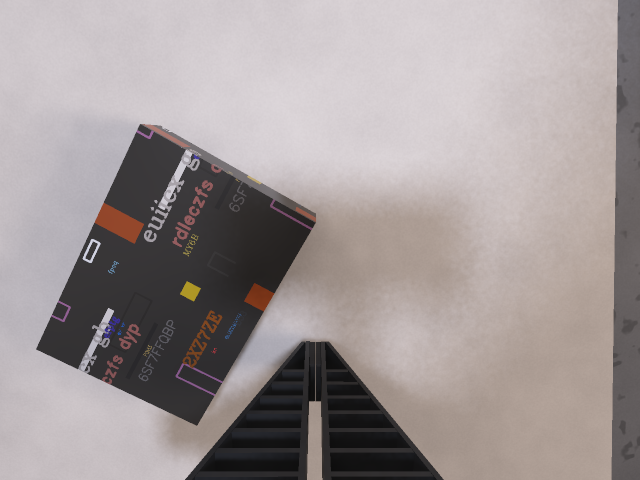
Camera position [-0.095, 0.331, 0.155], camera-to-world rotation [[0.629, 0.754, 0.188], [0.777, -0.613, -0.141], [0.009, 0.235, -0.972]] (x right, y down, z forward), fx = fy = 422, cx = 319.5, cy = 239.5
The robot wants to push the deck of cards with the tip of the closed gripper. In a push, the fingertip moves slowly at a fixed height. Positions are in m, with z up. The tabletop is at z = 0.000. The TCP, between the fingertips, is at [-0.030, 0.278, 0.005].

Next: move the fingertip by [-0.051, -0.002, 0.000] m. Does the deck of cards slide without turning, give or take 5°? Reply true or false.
false
